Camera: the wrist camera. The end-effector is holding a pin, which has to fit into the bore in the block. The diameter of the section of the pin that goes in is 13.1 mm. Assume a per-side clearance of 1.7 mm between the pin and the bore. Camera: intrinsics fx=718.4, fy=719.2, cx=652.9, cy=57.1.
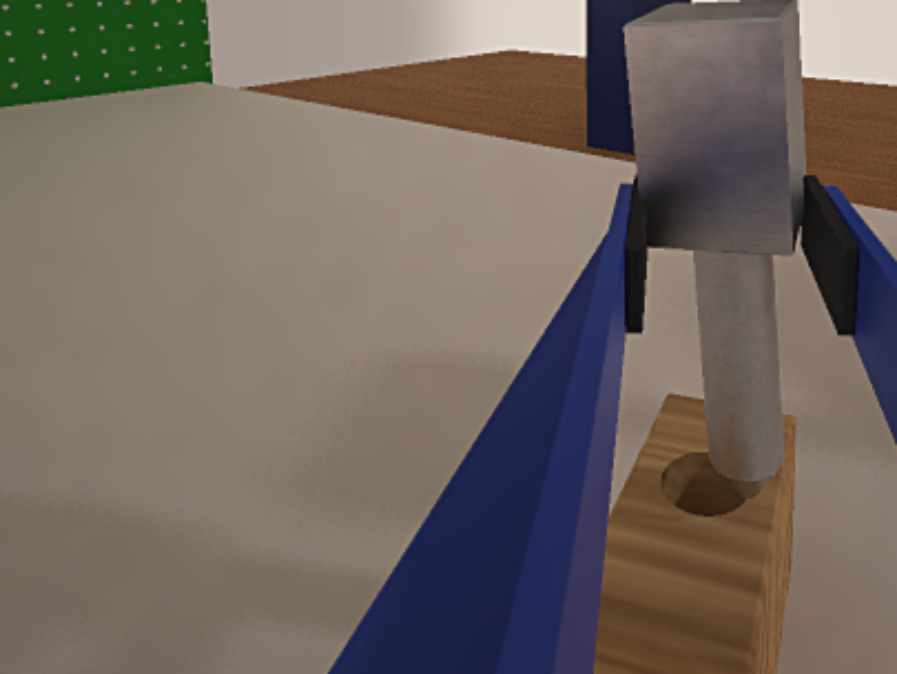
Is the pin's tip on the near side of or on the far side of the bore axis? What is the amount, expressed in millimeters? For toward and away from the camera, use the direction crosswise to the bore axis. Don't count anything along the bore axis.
Near side, 4.4 mm
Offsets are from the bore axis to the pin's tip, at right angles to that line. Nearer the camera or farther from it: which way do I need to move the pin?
Farther from it.
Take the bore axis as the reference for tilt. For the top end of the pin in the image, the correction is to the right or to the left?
right
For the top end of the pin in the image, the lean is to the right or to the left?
left
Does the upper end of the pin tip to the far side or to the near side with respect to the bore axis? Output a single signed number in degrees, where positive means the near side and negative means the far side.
3
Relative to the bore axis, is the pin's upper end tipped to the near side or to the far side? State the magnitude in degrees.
Near side, 3°
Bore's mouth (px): (705, 482)
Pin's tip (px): (748, 492)
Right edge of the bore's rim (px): (750, 485)
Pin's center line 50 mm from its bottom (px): (731, 226)
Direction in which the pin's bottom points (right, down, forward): [0.08, 0.98, 0.18]
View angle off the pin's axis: 48°
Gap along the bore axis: 2.2 mm
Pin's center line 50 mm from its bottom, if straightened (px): (754, 219)
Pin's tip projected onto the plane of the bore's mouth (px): (748, 503)
